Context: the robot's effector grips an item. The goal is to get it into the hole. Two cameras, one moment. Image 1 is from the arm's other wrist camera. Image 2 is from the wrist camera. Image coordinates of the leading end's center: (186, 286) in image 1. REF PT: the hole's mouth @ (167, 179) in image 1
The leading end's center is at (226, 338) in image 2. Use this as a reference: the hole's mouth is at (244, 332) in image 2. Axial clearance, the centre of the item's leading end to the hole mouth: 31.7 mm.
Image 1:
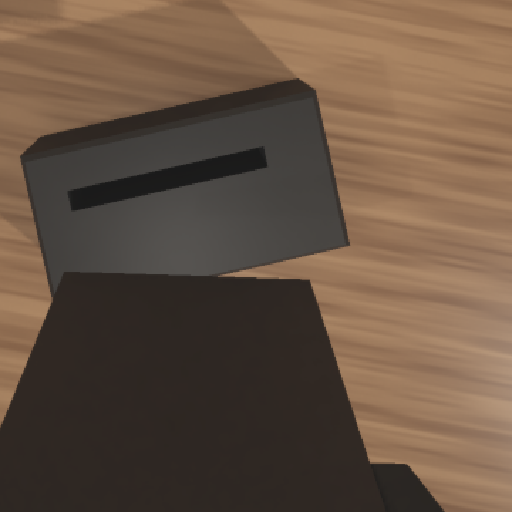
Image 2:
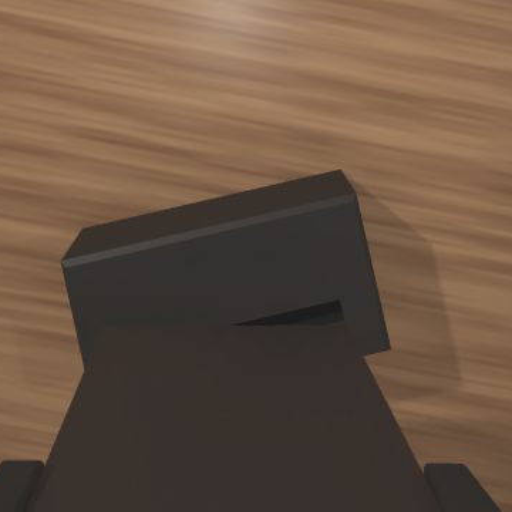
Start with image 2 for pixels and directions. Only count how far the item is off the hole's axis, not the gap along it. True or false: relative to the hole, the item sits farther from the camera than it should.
False
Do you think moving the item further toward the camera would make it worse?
Yes
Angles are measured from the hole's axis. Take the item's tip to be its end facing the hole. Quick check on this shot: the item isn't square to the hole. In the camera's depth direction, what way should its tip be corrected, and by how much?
Toward the camera, 6°
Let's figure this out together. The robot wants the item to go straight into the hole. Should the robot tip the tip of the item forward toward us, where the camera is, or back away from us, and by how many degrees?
Forward toward us, 6 degrees.
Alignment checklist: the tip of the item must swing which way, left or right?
right
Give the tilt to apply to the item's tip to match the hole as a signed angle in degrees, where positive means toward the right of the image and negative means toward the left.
+2°
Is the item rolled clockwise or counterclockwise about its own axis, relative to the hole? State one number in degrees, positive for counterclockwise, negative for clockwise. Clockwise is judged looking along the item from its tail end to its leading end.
-14
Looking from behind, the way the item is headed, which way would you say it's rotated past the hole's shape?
Clockwise.
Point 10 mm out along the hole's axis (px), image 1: (167, 190)
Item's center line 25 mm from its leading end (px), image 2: (228, 397)
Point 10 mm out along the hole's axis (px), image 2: (245, 353)
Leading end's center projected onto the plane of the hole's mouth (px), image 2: (227, 277)
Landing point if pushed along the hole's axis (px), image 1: (184, 233)
